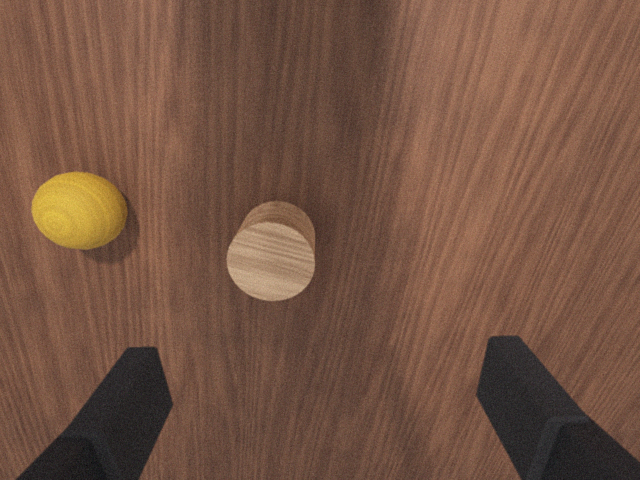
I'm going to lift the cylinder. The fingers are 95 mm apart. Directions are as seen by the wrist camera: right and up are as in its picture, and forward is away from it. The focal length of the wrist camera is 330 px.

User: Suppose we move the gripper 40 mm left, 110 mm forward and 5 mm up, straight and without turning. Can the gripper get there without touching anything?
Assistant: Yes
